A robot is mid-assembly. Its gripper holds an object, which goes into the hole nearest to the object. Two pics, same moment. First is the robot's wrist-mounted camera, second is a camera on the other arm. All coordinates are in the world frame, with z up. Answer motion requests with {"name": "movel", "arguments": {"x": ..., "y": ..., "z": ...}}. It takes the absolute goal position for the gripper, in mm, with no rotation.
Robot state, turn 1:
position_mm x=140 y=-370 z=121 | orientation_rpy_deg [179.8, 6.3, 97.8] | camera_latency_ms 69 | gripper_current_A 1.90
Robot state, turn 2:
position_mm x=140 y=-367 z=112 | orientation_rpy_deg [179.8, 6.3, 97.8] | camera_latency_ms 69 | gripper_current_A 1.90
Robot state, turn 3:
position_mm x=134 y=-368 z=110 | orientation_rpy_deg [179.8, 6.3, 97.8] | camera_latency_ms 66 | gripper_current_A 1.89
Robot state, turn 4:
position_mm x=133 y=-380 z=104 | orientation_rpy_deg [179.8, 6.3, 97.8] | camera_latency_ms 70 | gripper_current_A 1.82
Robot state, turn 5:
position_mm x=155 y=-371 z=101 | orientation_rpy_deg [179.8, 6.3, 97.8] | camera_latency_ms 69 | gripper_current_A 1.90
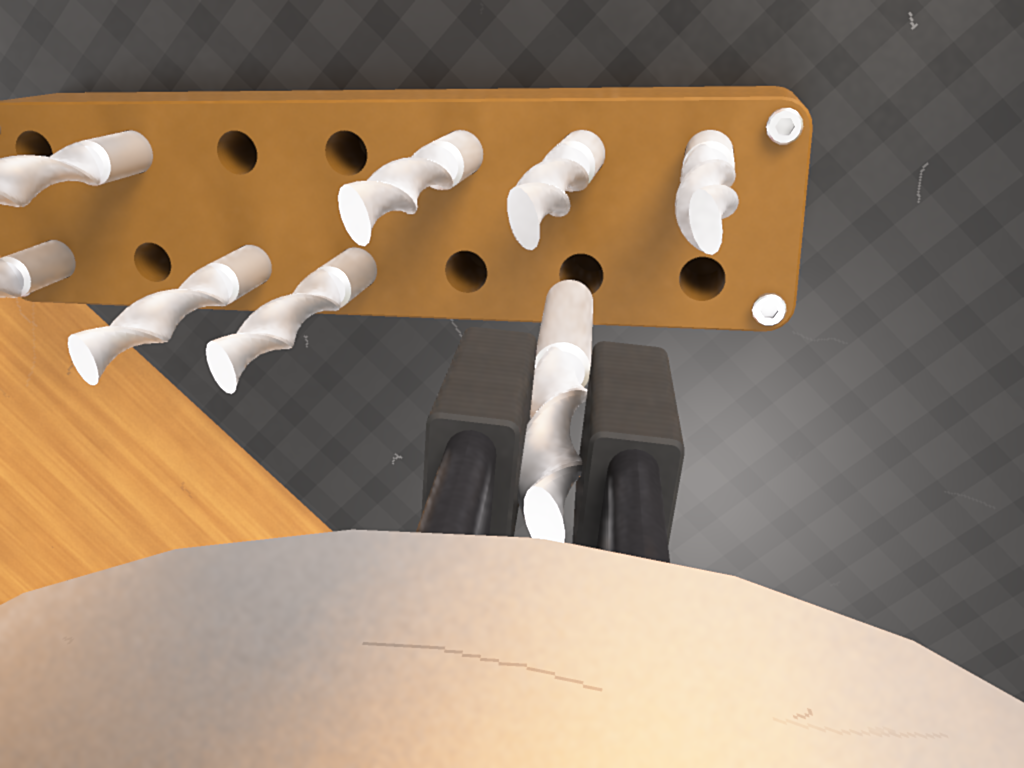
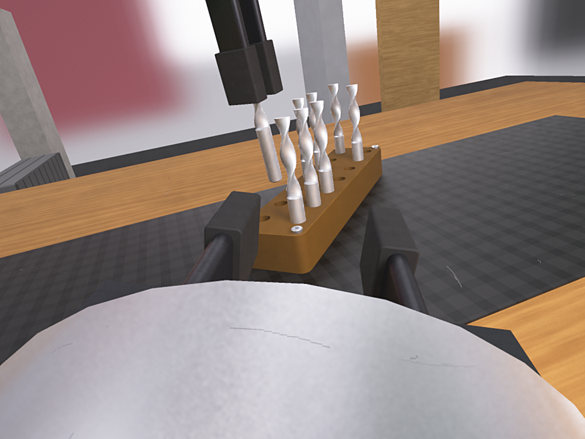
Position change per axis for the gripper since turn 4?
x=22 y=9 z=-3
